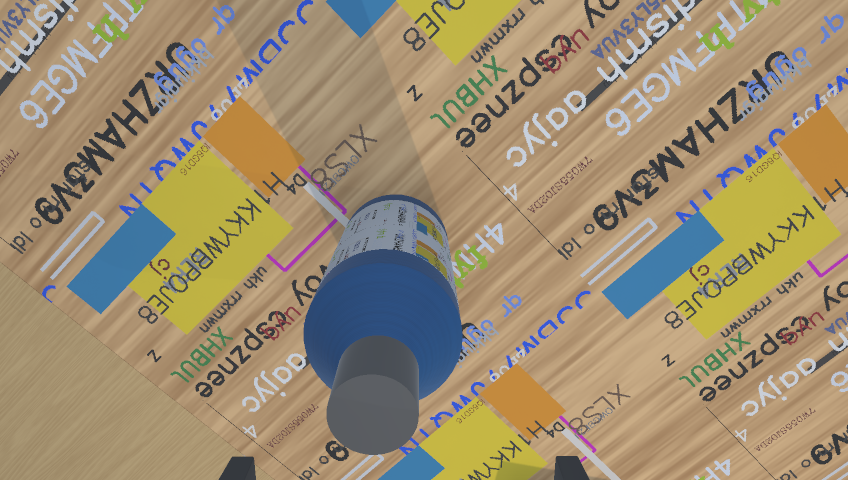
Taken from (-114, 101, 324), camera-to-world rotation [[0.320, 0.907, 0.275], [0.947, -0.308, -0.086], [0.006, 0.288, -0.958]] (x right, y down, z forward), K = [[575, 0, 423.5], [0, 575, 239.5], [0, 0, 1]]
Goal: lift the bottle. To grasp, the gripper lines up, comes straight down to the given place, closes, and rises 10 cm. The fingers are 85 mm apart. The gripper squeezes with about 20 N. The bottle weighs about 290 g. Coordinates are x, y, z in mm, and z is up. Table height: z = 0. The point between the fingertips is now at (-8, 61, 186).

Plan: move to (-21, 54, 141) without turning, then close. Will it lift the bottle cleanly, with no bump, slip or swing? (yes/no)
yes

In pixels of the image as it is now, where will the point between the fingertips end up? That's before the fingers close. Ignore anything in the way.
(379, 369)

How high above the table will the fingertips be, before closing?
141 mm

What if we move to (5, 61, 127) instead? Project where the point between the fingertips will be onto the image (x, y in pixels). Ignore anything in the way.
(420, 401)

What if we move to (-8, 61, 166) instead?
(406, 435)

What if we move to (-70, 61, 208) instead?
(310, 323)

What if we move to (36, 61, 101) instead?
(442, 427)
